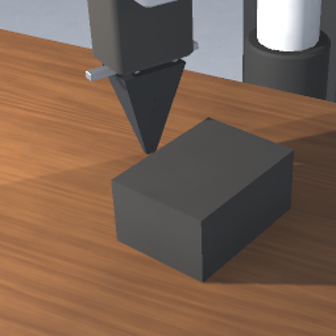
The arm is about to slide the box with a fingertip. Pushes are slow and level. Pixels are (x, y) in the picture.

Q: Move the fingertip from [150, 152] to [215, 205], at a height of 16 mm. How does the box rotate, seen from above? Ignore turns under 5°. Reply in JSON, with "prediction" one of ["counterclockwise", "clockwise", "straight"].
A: {"prediction": "clockwise"}
